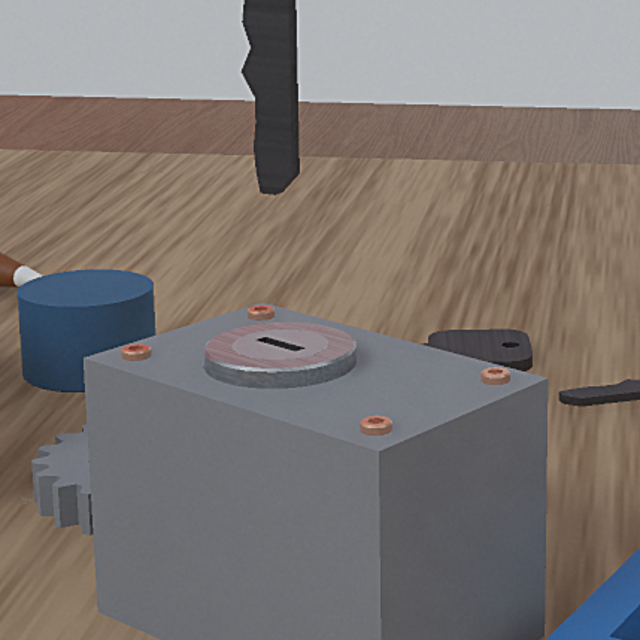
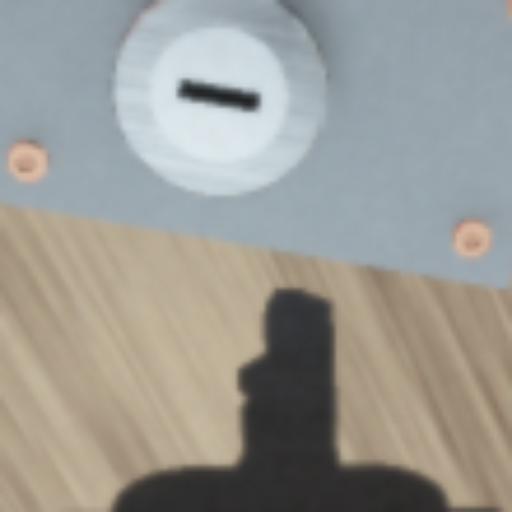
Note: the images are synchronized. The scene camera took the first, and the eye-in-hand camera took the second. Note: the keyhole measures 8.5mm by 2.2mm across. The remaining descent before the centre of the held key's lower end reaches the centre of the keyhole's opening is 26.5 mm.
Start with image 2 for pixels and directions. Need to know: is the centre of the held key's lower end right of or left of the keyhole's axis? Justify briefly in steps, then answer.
Tip at [287, 298], keyhole at [219, 95]
Gap along the axis ≈ 26.5 mm
Pushed straight in, it lands at [290, 199]
Its miss has a component of 80.7 px right
Scale that way ≈ 9.55 px/mm
Offset = 80.7 / 9.55 = 8.5 mm
So: Right
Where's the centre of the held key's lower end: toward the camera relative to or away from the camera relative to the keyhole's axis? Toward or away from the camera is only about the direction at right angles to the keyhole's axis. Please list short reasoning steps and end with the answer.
Image 2: tip at [287, 298], keyhole at [219, 95]
Image 1: tip at [271, 192], keyhole at [280, 344]
Let g be the gap along the axis, d the offset away from image 2's camera, and s the offset to the right in image 2
s ≈ 8.4 mm
In image 2 it looks 16.6 mm out along the axis: 0.28 g + 0.96 d - 0.09 s = 16.6
In image 1 it looks 20.9 mm out along the axis: 0.95 g - 0.23 d - 0.21 s = 20.9
Solving: g = 26.4 mm, d = 10.4 mm
So: Away
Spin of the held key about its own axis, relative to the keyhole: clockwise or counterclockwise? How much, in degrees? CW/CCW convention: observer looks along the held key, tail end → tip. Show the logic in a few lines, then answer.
Across its tip, its midline runs from [274, 298] to [301, 298]
Matched to the keyhole, that would run from [274, 296] to [301, 300]
So it's rolled about 11° counterclockwise
So: Counterclockwise, 11°
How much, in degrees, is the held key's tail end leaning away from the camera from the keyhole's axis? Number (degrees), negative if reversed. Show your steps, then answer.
If it were straight, the held key would be seen about 24° from end-on
It's seen about 23° from end-on
Its tail end leans 24 - 23 = 1° toward the camera, so its tip points away from the camera
So: -1
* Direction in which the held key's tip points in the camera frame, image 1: [-0.02, 0.97, 0.24]
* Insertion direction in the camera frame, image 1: [-0.02, 0.97, 0.25]
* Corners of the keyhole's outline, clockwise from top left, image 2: [179, 77], [261, 92], [258, 113], [176, 98]
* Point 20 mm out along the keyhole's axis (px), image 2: [208, 157]
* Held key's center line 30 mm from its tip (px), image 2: [283, 458]
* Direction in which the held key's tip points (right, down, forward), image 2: [-0.02, -0.46, 0.89]
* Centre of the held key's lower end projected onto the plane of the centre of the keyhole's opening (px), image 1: [276, 374]
